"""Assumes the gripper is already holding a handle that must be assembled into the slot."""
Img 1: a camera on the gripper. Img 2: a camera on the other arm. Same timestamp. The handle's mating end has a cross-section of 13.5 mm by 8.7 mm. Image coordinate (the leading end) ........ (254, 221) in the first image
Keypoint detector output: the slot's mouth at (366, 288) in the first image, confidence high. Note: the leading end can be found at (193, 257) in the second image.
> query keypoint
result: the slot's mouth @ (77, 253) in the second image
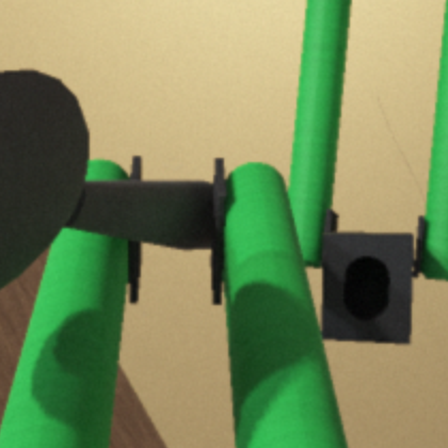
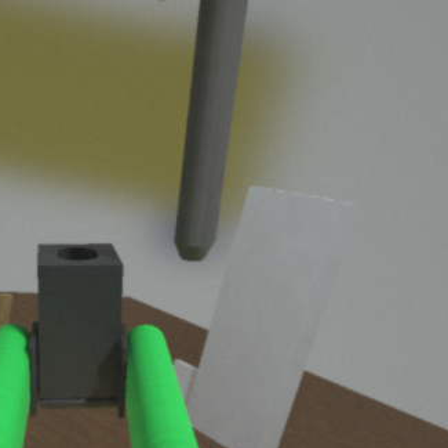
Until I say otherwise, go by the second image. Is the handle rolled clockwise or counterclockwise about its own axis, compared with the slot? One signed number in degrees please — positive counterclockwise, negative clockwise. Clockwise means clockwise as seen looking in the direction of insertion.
-27

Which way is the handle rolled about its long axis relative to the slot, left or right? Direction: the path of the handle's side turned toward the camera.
Left

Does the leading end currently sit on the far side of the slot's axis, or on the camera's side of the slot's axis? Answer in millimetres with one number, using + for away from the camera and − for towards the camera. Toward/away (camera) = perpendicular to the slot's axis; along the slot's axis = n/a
-11.4

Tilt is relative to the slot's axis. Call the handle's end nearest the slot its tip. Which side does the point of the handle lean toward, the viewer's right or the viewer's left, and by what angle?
The viewer's left, 2°

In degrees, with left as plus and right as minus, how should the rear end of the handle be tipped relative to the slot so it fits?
+2°

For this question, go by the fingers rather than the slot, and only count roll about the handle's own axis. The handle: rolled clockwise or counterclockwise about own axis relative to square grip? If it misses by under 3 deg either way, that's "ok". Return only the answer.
Clockwise

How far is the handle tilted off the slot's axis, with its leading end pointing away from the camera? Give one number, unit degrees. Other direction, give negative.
1

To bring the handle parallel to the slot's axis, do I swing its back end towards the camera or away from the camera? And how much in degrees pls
Away, 1 deg

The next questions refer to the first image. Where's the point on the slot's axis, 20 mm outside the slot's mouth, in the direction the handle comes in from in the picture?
(361, 294)

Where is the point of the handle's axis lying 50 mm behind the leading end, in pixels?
(203, 216)

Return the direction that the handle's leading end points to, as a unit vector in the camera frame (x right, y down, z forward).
[0.30, -0.01, 0.95]

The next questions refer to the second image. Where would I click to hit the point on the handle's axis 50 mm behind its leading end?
(222, 17)

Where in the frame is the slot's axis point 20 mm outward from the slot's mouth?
(78, 174)

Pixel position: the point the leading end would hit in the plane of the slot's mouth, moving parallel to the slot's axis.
(192, 266)

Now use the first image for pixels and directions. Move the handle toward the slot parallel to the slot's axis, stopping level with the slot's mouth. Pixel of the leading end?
(256, 221)

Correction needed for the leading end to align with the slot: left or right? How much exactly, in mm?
Right, 26.7 mm

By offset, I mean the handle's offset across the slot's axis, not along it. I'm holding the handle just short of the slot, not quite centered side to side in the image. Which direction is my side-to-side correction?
Rightward.
